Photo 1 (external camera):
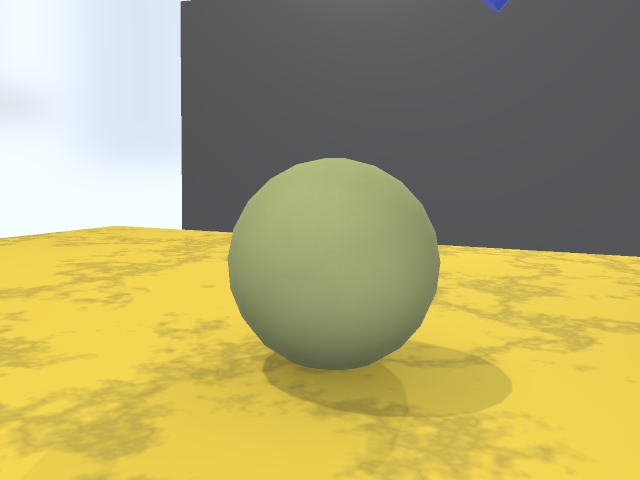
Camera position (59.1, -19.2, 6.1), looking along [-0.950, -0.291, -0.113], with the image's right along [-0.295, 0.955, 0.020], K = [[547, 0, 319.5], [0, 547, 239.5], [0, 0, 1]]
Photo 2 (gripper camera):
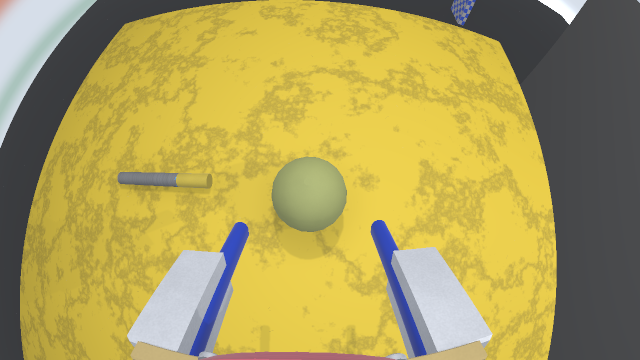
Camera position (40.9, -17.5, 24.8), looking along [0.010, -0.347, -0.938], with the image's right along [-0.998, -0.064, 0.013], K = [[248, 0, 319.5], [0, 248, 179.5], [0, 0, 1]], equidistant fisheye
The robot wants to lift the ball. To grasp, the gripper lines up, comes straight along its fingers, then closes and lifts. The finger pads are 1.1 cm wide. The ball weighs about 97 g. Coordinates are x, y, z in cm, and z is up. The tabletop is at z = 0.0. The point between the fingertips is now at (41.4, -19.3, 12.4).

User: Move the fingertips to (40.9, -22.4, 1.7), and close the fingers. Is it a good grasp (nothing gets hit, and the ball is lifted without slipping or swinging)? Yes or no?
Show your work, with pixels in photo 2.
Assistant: Open fingertips: (287, 216) and (352, 215)
Their height above the table: 1.7 cm
Way in: a finger hits the ball at (284, 221).
Answer: No

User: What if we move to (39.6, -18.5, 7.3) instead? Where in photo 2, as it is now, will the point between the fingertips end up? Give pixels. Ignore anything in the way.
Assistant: (335, 254)

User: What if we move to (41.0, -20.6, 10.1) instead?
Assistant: (317, 215)

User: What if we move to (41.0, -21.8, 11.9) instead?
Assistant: (319, 187)

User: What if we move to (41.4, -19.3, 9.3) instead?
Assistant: (310, 237)

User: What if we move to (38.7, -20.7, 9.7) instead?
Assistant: (354, 217)

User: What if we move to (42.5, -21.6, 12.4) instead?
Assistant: (291, 186)

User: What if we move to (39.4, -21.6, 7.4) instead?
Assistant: (341, 211)

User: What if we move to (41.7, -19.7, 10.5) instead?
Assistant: (305, 229)
